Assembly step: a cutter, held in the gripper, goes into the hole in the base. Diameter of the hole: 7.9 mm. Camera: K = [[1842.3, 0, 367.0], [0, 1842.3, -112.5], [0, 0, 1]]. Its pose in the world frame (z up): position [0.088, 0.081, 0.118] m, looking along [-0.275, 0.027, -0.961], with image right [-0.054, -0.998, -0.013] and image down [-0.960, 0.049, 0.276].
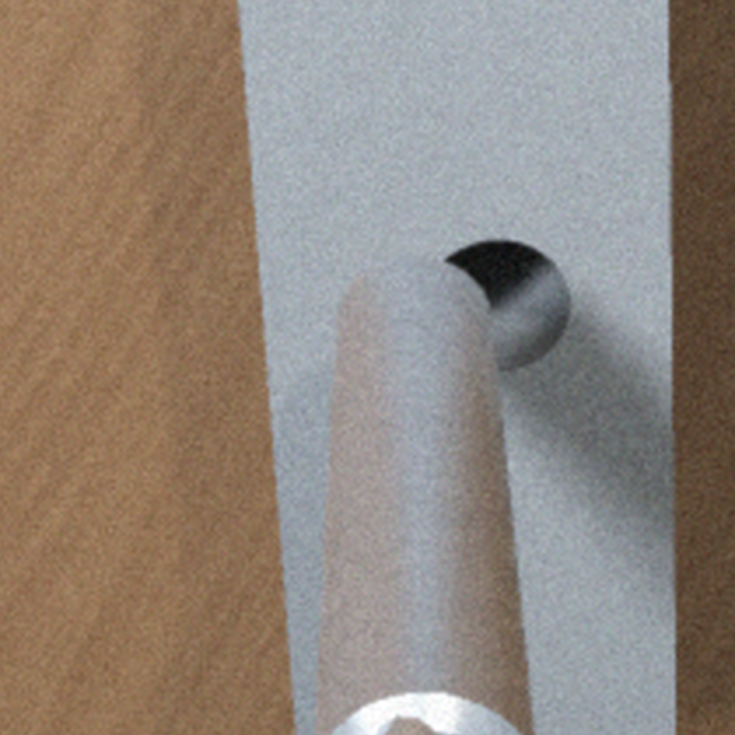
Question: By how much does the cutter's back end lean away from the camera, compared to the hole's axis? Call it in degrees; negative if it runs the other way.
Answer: 2.2
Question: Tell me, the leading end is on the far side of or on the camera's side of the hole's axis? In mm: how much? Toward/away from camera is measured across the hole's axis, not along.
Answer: camera's side, 5 mm
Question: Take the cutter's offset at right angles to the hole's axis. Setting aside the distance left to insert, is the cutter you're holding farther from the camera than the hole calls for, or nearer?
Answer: Nearer
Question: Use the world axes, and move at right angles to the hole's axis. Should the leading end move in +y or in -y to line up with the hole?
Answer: -y
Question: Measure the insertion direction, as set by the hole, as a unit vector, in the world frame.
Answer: [0.00, 0.00, -1.00]
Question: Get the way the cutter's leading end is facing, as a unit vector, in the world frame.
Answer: [0.04, 0.00, -1.00]
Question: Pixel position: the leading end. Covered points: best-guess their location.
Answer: (413, 318)
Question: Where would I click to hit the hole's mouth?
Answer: (497, 306)
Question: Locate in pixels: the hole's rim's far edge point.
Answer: (501, 371)
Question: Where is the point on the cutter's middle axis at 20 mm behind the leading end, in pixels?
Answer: (421, 603)
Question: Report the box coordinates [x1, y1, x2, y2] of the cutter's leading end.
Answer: [351, 262, 476, 372]
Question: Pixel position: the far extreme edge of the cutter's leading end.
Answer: (418, 372)
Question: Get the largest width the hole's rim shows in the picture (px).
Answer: 147 px
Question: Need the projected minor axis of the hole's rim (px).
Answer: 131 px
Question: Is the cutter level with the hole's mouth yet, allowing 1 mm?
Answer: no
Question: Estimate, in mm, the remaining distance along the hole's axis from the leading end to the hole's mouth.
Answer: 10 mm
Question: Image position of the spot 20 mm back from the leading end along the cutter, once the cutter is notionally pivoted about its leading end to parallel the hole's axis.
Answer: (420, 586)
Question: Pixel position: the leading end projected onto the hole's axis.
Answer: (508, 410)
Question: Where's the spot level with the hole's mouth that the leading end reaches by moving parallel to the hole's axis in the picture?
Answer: (411, 221)
